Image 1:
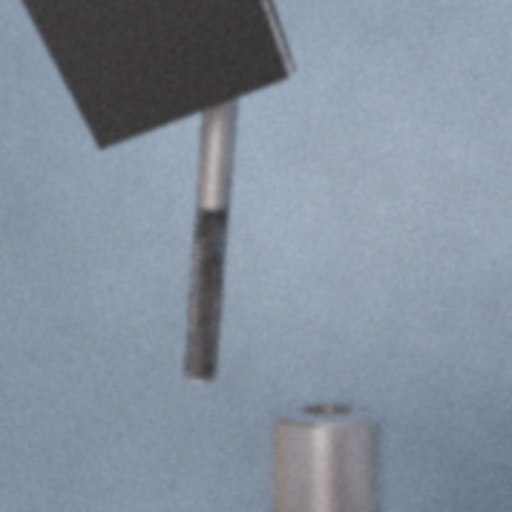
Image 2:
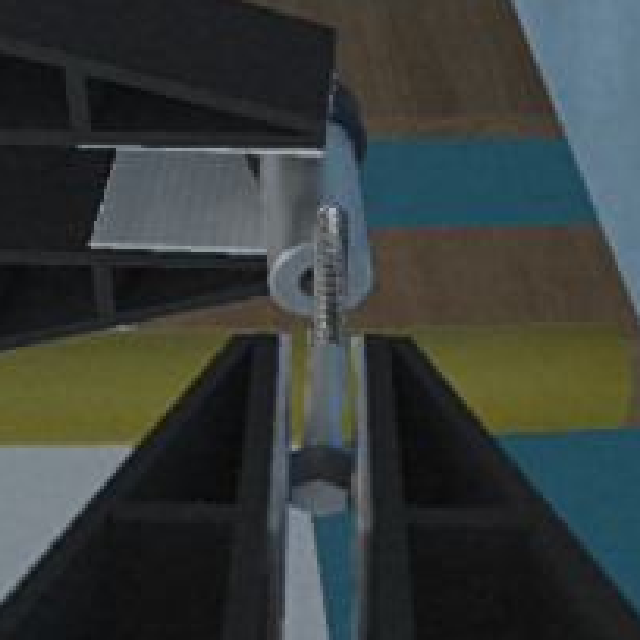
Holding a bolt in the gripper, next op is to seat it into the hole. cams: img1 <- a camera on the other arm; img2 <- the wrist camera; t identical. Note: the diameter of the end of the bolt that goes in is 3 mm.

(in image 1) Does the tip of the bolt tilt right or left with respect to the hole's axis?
left
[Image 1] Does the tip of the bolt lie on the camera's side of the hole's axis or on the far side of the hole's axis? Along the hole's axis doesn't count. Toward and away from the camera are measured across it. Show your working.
Image 1: tip at (199, 377), hole at (326, 409)
Image 2: tip at (333, 215), hole at (321, 281)
Let g be the gap along the axis, d the offset away from image 1's camera, and s the offset to the right in image 1
s ≈ -10.3 mm
In image 1 it looks 2.7 mm out along the axis: 0.98 g + 0.21 d + 0.01 s = 2.7
In image 2 it looks 1.7 mm across the axis (right is positive): 1.0 d - 0.01 s = 1.7
Solving: g = 2.5 mm, d = 1.6 mm
=> far side
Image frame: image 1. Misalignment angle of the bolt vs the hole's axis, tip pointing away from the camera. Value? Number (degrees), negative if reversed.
+8
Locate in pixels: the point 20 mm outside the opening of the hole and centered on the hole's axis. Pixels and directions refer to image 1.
(325, 163)
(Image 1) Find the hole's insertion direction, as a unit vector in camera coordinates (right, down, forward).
[0.01, 1.00, 0.04]
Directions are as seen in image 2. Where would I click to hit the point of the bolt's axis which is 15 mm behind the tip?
(326, 358)
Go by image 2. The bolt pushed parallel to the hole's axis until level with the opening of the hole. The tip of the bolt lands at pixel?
(330, 196)
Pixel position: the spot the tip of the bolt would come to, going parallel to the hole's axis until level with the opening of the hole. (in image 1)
(199, 407)
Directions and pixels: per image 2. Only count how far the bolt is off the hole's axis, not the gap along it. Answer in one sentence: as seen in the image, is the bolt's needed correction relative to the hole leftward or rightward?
Its needed correction is leftward.
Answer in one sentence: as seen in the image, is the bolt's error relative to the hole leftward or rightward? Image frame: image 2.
Its error is rightward.
